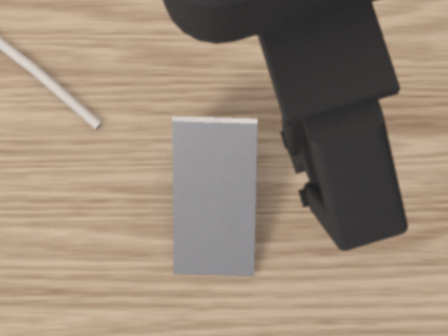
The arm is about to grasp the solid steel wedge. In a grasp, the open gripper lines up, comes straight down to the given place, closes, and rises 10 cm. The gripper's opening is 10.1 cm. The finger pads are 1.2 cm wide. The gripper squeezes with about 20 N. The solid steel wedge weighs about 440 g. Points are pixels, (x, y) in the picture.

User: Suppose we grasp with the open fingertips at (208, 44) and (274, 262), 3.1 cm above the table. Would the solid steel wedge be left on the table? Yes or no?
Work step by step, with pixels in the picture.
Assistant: Way in: clear.
The fingers overlap it by 1.4 cm from their tips.
They meet a corner or a slope.
That's too steep for friction to hold.
Answer: Yes
